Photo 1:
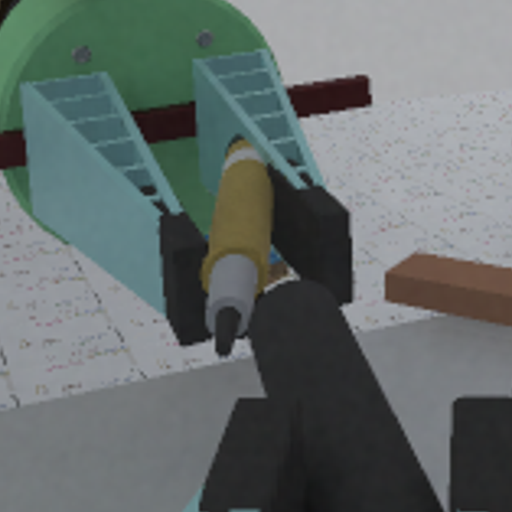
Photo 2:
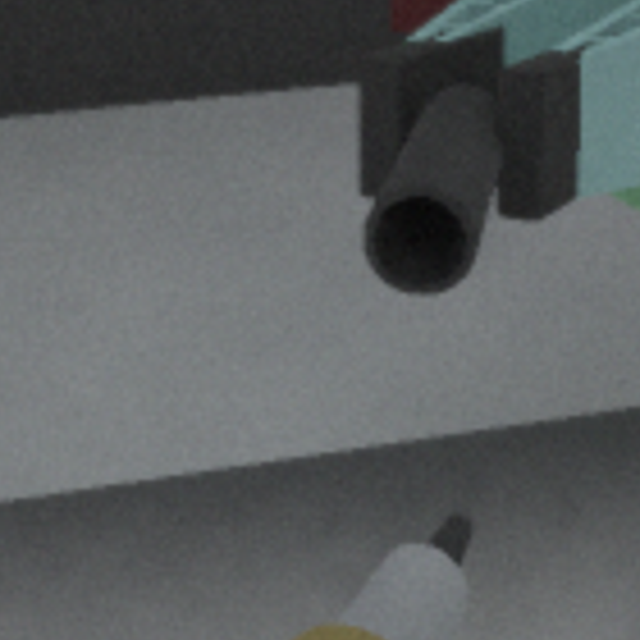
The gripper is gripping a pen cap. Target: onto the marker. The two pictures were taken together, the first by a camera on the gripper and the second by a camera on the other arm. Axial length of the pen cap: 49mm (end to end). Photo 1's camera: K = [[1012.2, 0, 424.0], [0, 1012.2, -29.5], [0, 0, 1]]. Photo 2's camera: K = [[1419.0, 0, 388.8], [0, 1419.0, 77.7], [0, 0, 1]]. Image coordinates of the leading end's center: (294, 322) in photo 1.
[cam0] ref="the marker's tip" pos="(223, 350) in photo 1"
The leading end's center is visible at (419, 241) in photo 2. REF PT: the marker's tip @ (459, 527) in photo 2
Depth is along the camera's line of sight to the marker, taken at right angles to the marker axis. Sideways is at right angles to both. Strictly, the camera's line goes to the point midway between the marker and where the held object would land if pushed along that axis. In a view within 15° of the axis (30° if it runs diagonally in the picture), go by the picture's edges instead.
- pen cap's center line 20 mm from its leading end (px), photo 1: (327, 404)
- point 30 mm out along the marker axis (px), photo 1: (206, 473)
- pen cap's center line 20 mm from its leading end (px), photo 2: (440, 187)
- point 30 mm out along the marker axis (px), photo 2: (540, 393)
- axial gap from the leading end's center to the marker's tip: 25 mm
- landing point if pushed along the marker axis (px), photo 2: (328, 324)
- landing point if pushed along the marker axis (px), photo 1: (295, 241)
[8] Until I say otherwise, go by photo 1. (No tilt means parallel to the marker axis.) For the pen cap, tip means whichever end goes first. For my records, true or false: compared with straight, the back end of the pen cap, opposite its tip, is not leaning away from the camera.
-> True
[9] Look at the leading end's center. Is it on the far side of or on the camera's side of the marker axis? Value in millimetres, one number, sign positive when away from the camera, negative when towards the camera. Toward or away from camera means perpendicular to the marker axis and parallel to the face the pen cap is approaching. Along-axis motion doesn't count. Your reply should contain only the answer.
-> -19
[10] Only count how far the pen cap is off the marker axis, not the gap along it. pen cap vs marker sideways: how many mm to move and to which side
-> 10 mm, left
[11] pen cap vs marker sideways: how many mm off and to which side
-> 10 mm, right
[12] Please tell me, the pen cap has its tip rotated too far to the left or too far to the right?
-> Too far to the left.
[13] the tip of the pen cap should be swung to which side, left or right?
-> right
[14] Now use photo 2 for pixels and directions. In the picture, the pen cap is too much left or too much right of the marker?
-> Too much left
